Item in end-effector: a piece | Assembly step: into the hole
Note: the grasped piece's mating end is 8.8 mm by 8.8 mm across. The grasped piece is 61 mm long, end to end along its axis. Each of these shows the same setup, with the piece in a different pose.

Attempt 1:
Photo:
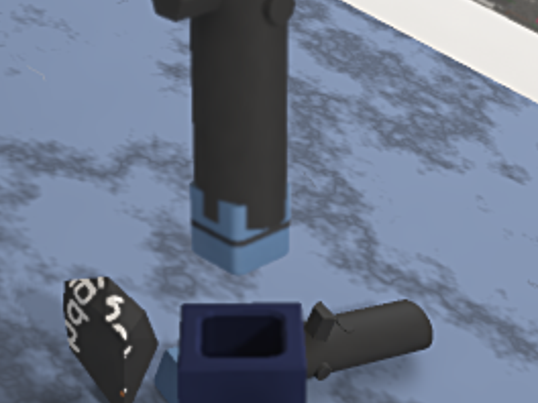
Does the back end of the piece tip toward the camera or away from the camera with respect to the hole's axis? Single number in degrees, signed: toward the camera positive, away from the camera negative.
0
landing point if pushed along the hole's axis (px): (241, 341)
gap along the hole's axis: 12.3 mm

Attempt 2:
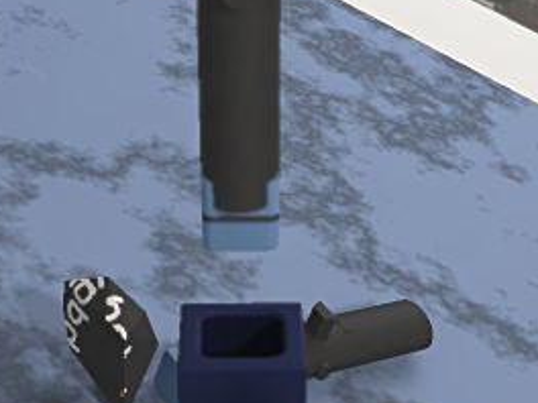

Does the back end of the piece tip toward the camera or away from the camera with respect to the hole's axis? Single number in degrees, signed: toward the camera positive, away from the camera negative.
0

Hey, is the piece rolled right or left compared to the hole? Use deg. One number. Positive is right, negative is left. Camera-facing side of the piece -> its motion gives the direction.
0
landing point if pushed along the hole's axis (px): (241, 332)
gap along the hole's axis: 13.7 mm

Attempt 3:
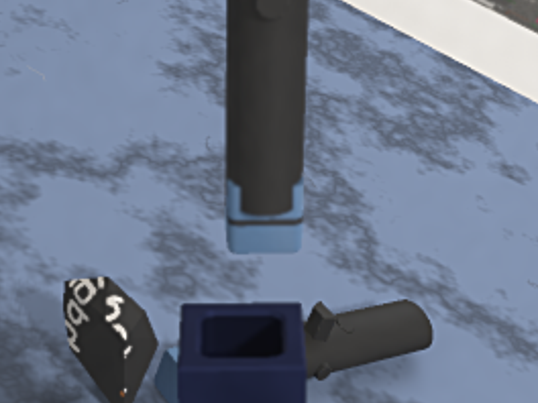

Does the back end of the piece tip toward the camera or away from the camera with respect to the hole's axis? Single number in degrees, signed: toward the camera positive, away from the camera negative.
0

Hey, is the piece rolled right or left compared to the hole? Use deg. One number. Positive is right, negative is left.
3
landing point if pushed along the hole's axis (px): (262, 319)
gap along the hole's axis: 11.7 mm

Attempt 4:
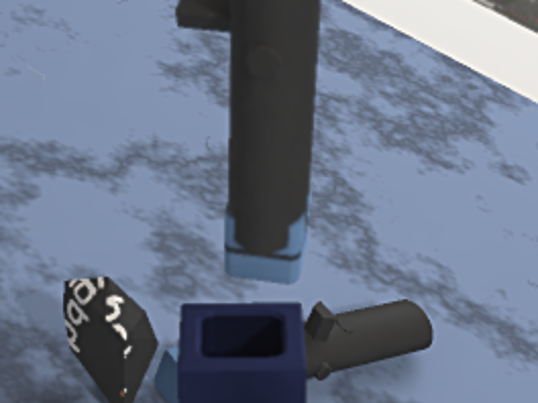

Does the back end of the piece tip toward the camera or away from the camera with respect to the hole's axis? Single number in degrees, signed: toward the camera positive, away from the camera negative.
12

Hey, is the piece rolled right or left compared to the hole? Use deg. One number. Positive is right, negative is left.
-11
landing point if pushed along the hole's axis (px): (266, 339)
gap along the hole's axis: 11.4 mm

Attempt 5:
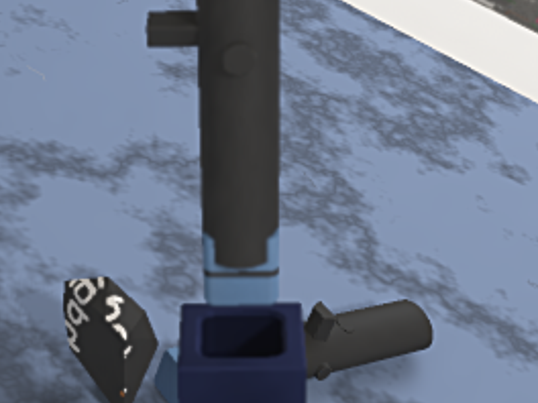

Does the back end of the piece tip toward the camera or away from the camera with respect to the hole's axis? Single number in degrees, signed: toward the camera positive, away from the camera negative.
0

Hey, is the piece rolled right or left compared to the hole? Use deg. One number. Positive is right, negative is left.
0
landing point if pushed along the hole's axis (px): (241, 333)
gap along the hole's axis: 6.6 mm

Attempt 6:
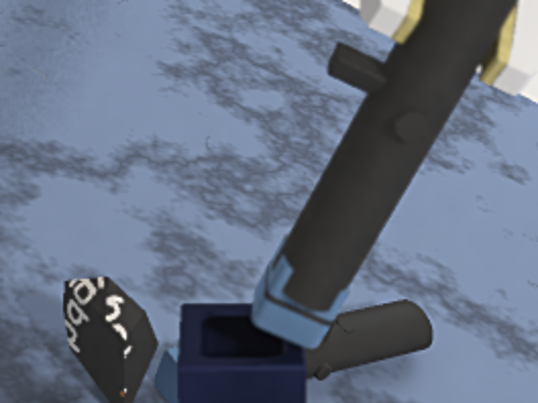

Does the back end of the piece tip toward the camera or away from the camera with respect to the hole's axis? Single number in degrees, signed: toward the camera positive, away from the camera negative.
1

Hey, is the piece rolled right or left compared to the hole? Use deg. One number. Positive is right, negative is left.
-4

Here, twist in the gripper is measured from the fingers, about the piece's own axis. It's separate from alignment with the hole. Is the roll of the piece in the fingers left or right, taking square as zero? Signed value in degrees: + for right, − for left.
0
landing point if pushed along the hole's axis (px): (284, 333)
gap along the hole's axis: 2.0 mm

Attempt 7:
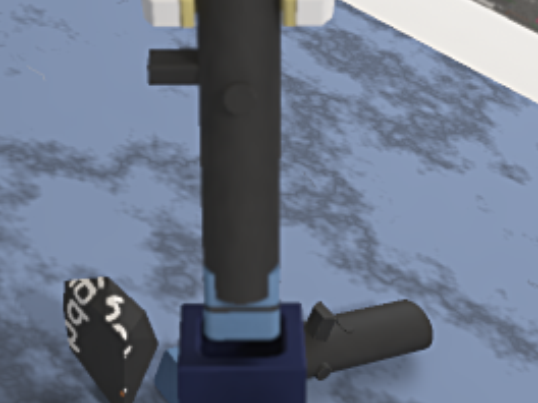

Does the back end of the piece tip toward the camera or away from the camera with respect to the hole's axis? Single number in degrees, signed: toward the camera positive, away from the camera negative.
0

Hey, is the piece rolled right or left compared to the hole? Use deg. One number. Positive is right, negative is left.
0
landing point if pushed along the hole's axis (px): (242, 340)
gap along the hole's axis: 2.8 mm

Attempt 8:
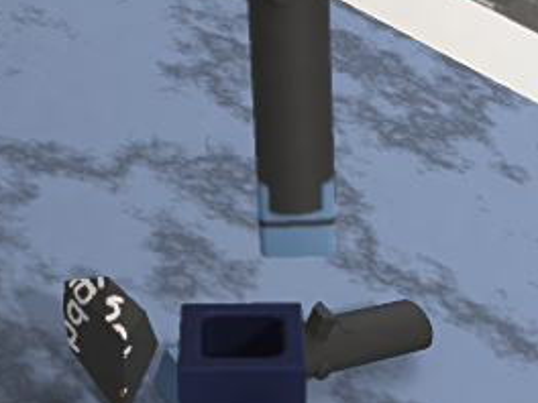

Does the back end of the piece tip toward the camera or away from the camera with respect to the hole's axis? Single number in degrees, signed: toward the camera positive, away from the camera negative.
-7

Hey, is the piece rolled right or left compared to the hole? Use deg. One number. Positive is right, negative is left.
-3
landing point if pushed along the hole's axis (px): (297, 331)
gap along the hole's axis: 12.2 mm
